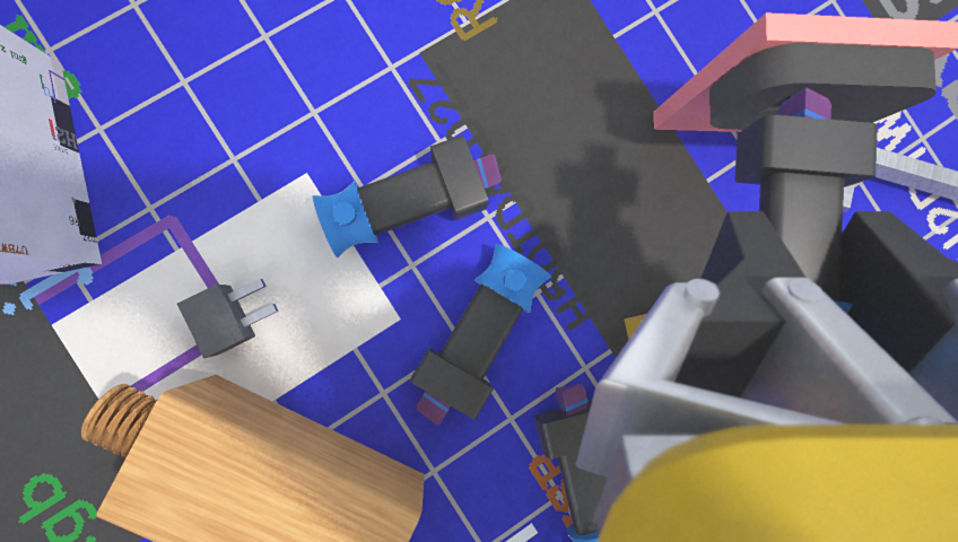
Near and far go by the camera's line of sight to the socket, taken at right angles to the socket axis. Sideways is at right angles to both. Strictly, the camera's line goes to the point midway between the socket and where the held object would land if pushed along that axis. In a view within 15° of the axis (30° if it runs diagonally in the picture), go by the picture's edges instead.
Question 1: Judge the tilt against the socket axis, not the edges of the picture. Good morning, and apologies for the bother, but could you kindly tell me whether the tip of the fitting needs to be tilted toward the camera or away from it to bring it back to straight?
Toward
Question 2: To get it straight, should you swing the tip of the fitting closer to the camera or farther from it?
closer
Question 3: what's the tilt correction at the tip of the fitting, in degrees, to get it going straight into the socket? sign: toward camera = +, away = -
+3°
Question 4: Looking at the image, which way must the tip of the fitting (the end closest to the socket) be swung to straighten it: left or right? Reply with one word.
left
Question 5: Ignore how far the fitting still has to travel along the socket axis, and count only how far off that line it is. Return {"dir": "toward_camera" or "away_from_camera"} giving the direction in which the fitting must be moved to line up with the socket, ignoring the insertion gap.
{"dir": "away_from_camera"}
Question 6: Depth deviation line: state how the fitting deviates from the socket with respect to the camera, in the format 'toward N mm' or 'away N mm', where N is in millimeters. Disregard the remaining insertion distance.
toward 20.6 mm
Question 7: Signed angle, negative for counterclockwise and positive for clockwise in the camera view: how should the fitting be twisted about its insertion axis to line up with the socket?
5°
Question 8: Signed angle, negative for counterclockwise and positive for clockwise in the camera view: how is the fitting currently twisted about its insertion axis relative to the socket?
-5°
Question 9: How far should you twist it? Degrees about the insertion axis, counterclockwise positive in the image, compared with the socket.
-5
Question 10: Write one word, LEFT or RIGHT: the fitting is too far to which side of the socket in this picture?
RIGHT
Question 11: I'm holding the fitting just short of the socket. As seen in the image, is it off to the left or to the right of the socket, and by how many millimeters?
To the right, 3.5 mm
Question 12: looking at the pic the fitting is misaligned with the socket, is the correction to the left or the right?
to the left
